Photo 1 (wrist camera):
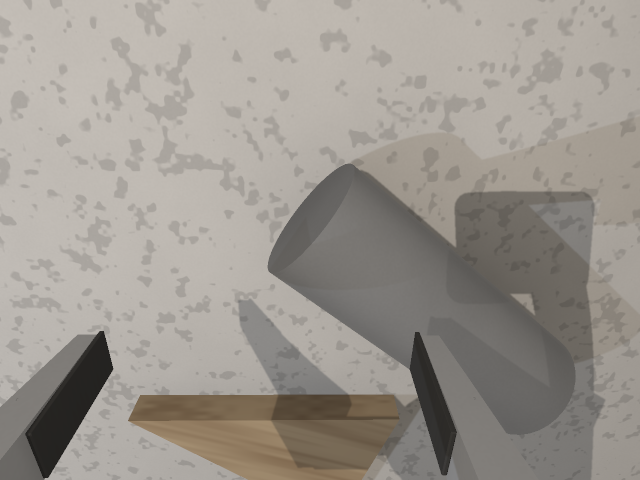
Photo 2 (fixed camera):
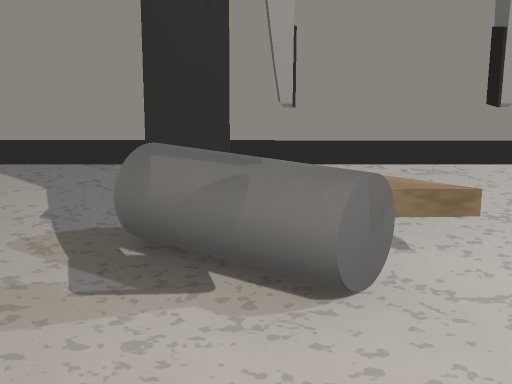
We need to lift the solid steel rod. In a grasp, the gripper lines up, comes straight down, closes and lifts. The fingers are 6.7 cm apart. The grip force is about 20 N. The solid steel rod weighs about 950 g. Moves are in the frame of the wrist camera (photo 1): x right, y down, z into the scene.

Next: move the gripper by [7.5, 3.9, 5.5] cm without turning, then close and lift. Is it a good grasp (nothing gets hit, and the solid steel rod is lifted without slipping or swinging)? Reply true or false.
false
